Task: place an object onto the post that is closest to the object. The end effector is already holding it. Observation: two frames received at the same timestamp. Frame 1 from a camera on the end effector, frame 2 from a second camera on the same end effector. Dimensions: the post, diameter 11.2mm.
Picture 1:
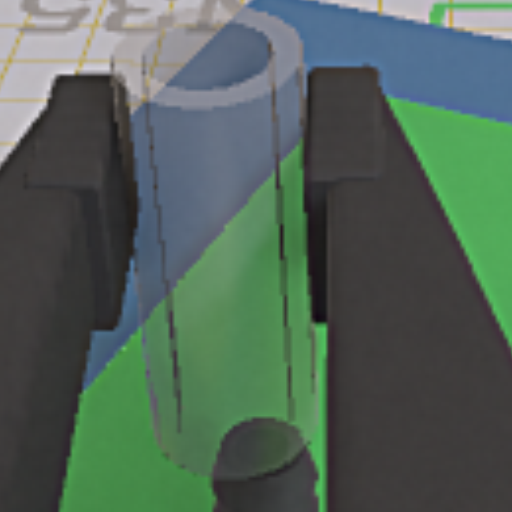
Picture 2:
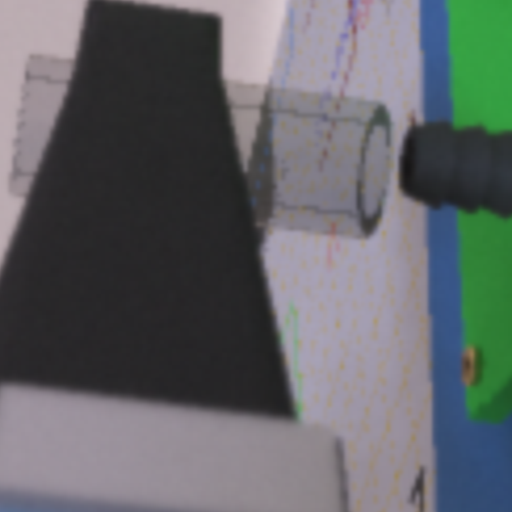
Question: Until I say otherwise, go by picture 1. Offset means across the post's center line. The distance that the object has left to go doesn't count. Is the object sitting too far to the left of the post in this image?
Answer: Yes
